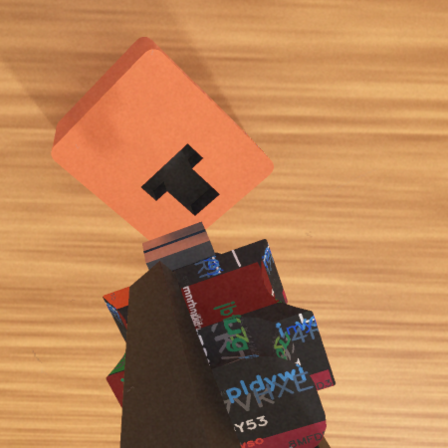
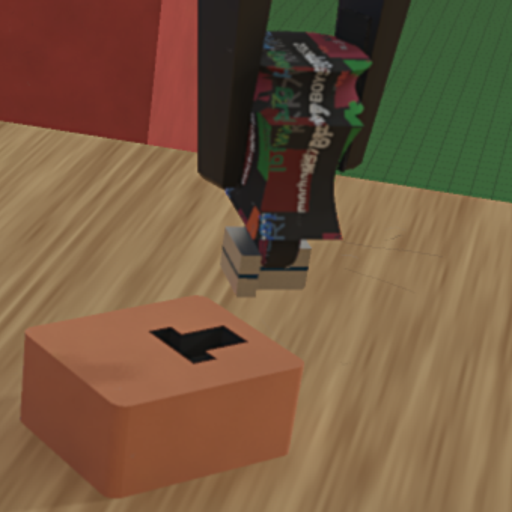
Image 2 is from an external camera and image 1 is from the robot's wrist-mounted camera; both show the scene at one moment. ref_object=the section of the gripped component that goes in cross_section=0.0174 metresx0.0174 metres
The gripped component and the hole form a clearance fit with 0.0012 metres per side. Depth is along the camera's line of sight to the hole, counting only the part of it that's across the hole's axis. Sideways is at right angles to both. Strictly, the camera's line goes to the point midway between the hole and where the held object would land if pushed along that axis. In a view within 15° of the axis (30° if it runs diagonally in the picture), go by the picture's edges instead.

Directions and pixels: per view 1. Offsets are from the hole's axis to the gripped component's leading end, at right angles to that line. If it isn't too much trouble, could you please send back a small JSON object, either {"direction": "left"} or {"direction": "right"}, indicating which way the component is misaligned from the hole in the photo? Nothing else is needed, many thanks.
{"direction": "left"}
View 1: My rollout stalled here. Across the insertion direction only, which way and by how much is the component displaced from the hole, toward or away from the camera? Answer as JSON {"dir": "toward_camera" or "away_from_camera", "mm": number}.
{"dir": "away_from_camera", "mm": 10.5}
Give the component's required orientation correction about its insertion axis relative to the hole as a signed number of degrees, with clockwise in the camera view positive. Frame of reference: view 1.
-24°
